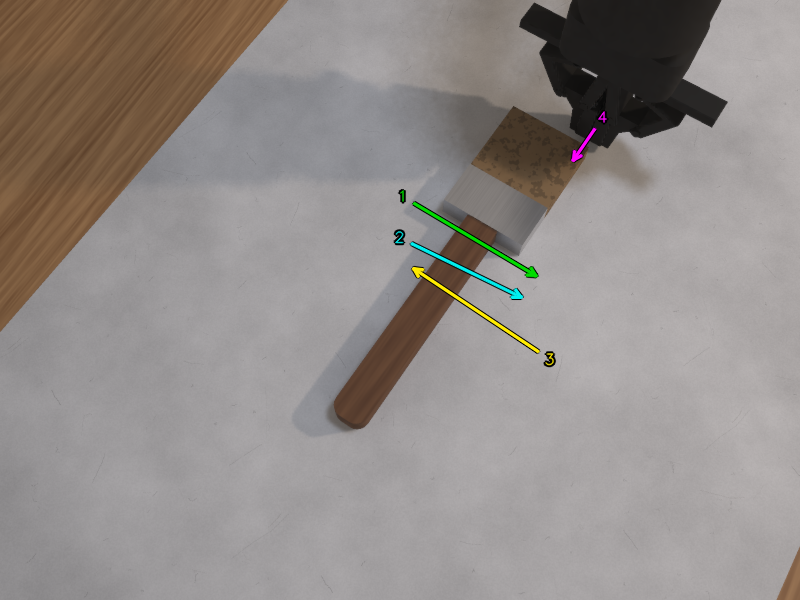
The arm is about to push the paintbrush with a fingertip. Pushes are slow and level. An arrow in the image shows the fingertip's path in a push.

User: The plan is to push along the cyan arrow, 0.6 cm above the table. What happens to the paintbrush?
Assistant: It slides, and turns counterclockwise by about 40° (seen from above).
